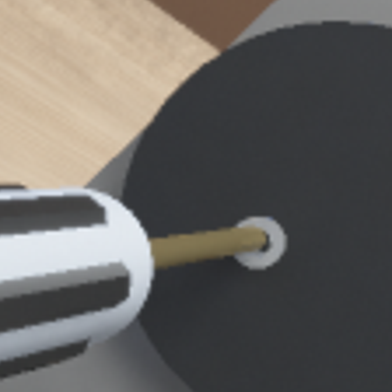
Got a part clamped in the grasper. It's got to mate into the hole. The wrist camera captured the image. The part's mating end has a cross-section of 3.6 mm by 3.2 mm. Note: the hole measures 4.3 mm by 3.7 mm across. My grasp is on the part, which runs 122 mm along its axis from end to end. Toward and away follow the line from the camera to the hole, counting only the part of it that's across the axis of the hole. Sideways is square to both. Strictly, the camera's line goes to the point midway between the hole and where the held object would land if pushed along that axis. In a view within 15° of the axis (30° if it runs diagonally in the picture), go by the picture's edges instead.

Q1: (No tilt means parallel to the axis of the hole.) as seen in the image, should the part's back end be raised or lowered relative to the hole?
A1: it should be lowered.

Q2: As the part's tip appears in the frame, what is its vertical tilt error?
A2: Tip tilted down

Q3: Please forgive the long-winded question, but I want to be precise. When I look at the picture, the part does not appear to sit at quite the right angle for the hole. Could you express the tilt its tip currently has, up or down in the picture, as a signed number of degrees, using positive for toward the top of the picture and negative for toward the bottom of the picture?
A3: -6°

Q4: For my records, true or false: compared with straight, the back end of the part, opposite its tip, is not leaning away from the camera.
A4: False

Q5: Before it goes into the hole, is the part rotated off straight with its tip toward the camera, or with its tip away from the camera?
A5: It's rotated with its tip toward the camera.

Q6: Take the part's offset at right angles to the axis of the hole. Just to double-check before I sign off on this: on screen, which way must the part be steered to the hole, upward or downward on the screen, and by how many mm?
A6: Downward, 0.8 mm
